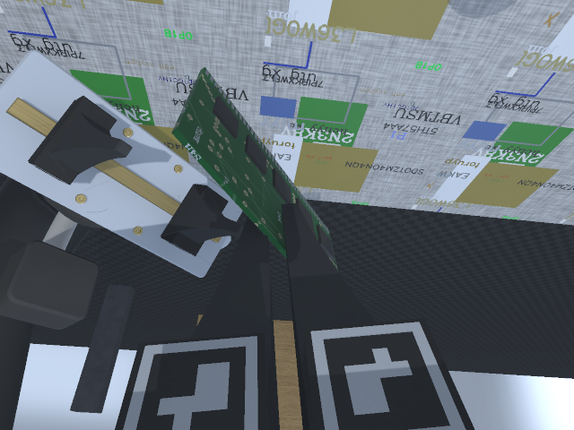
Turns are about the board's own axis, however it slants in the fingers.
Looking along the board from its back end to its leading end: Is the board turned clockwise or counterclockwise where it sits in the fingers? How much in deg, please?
30.3° counterclockwise
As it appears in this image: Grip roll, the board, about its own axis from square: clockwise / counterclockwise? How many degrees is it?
30.3° counterclockwise
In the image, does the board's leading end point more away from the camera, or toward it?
away
